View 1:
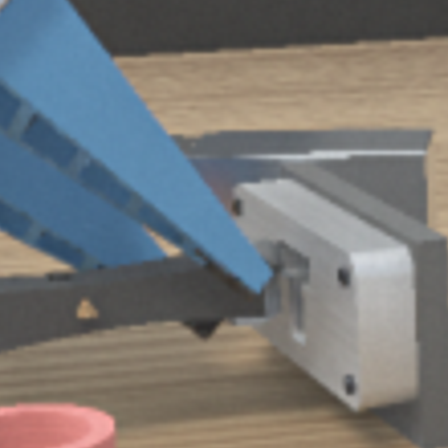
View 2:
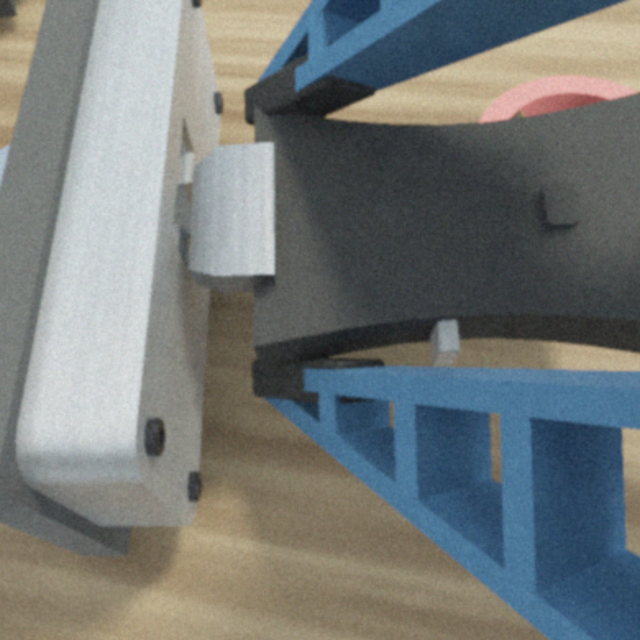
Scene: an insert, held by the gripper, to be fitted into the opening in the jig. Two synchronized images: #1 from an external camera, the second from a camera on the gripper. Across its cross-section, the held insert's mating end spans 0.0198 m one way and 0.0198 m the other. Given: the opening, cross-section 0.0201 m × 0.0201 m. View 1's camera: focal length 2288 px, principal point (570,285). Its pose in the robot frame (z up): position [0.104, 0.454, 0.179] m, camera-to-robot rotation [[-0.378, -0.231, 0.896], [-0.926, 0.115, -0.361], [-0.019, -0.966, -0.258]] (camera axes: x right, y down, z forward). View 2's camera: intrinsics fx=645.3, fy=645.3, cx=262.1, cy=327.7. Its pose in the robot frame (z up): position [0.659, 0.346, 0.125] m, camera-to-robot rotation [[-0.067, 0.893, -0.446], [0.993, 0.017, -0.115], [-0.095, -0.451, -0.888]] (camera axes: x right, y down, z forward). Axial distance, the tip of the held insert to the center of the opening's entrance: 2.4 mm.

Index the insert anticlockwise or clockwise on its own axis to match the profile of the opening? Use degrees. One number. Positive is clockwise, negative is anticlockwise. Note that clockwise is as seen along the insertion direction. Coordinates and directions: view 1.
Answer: 8
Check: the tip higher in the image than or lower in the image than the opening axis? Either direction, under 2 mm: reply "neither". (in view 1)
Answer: Higher
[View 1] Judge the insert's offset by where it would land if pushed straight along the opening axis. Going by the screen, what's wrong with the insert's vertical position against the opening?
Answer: It's high
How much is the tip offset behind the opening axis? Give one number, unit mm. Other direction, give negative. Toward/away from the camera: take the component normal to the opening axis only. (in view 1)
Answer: 6.0
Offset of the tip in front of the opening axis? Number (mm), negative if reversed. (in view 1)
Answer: -6.0
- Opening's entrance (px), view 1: (295,294)
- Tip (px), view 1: (275,275)
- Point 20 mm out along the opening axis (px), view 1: (211,306)
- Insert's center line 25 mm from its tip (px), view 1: (169,289)
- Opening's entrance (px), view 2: (192,217)
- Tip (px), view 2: (201,242)
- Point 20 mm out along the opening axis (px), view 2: (319,211)
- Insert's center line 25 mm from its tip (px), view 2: (370,235)
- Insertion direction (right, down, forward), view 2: [-1.00, 0.03, 0.09]
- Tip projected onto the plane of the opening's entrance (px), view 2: (185,243)
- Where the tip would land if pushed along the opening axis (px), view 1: (285,274)
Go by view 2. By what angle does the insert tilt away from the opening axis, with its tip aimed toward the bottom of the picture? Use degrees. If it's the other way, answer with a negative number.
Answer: 0
